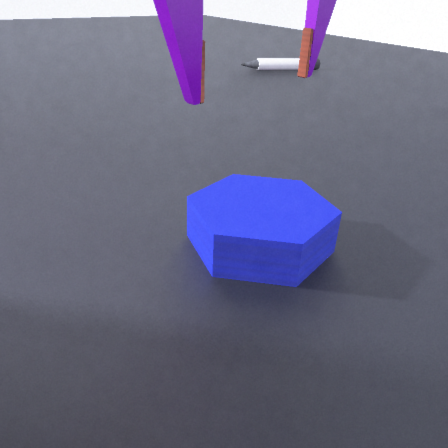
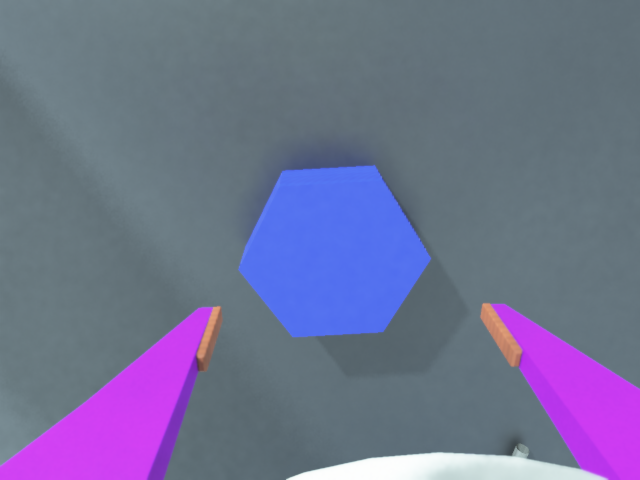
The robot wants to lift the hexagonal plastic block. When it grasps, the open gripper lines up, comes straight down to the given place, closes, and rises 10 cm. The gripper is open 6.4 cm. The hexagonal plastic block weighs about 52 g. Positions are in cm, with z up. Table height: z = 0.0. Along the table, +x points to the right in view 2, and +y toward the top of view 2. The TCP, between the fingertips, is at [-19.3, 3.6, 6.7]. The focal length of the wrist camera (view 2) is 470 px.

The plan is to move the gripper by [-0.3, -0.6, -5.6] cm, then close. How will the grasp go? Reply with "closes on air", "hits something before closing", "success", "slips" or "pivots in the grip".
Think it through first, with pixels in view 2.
Open fingertips: [242, 245] and [418, 244]
Their height above the table: 1.1 cm
Way in: a finger hits the hexagonal plastic block at [425, 250].
Answer: hits something before closing
